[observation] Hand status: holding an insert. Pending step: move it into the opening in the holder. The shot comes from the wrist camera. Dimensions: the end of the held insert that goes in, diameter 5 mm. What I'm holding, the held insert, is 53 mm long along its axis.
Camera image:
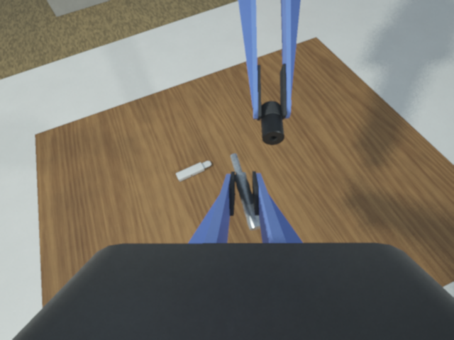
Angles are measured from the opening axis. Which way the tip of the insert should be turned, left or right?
It should be turned to the right.

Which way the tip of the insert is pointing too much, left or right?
It points too much to the left.

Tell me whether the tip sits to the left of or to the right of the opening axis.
left

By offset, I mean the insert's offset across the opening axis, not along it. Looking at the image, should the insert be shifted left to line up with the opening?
No

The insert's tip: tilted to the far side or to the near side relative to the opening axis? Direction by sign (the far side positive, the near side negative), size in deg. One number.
-8
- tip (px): (233,155)
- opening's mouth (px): (273,138)
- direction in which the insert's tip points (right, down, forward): [-0.25, -0.88, 0.41]
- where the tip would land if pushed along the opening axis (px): (233,141)
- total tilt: 17°
